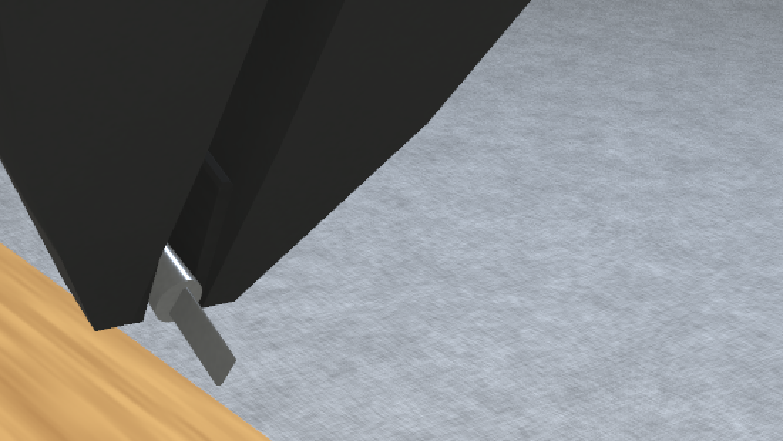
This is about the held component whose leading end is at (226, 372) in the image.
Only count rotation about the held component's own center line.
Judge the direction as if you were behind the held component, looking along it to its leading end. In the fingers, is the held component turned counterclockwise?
yes
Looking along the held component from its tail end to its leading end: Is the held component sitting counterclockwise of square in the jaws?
yes
